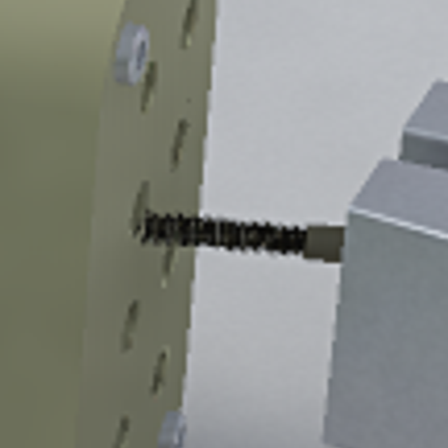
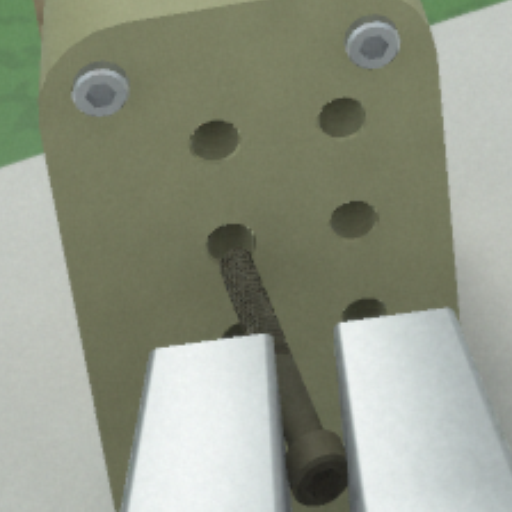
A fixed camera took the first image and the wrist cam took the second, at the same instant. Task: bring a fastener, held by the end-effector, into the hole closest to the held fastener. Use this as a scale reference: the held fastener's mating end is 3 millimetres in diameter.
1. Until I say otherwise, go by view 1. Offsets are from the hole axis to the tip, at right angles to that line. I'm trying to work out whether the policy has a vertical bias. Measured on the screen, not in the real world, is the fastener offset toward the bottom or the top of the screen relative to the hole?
Bottom
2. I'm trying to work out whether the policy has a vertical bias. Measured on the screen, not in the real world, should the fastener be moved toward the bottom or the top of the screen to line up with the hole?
Top
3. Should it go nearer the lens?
Yes
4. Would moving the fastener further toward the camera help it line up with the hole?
Yes
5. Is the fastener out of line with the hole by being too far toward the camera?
No
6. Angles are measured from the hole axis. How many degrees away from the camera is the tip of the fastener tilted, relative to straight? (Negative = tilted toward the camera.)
-9.5°
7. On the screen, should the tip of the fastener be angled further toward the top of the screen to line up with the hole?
Yes
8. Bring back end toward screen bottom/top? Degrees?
Toward screen bottom, 5.4°
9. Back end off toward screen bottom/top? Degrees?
Toward screen top, 5.4°
